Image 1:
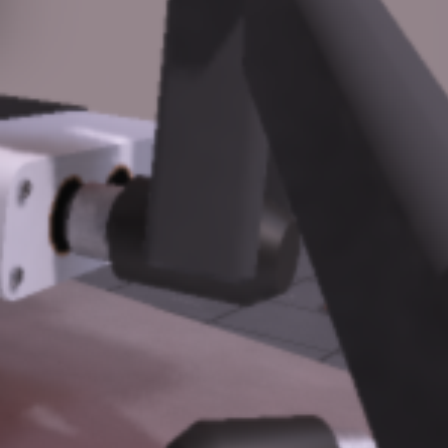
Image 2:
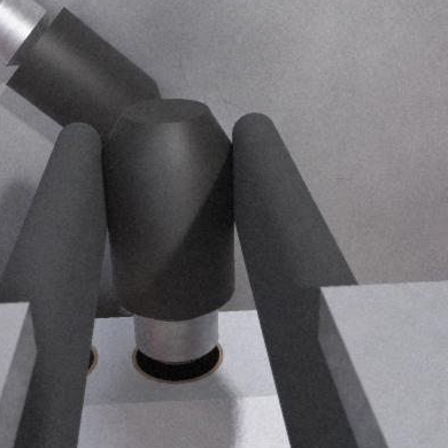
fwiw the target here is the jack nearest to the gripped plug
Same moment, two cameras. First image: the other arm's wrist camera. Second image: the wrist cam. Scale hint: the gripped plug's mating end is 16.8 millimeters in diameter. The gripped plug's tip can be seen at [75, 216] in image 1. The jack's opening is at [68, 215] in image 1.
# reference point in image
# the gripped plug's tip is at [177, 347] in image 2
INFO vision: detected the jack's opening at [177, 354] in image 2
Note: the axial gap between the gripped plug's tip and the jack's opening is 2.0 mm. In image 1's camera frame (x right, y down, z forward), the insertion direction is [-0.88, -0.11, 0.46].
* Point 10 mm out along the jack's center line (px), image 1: [108, 223]
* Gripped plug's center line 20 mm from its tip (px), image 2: [172, 259]
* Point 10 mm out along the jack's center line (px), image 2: [175, 313]
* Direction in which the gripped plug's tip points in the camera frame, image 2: [0.05, 0.91, 0.40]
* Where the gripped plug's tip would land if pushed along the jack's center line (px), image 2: [177, 355]
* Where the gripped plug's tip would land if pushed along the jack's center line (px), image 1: [68, 215]
